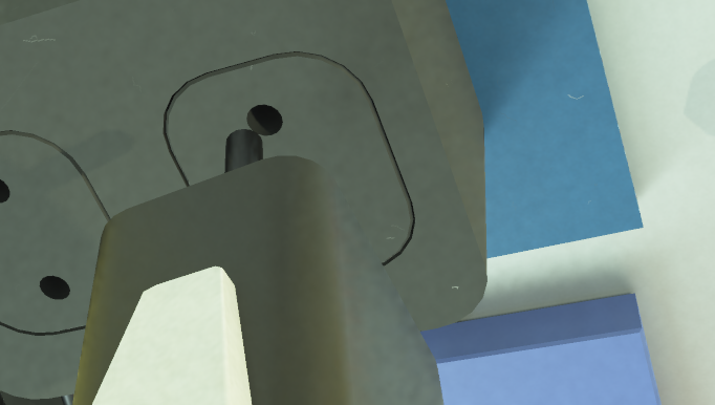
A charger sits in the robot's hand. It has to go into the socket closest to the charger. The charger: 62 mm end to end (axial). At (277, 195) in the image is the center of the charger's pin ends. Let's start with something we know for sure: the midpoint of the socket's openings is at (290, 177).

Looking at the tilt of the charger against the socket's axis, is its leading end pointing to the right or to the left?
Left
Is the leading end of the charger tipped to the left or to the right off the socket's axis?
Left
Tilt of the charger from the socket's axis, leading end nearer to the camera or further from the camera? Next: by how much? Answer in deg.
3.5° nearer
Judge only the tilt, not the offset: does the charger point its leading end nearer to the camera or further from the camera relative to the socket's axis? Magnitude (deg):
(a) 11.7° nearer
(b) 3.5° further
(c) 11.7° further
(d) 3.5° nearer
d
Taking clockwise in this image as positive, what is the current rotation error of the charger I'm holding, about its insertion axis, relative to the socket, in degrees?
-2.8°
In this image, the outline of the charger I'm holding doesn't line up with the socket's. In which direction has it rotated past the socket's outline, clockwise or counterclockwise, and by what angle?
Counterclockwise, 2.8°.
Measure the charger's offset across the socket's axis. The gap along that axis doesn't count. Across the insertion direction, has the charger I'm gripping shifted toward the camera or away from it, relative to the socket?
It has shifted toward the camera.
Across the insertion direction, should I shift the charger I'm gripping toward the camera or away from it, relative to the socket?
I should shift it away from the camera.
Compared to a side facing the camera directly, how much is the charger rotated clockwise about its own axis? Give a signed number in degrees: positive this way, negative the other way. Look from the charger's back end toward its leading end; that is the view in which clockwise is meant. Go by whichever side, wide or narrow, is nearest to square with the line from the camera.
-23.7
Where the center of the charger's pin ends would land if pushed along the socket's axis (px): (291, 144)
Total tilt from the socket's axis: 11.1°
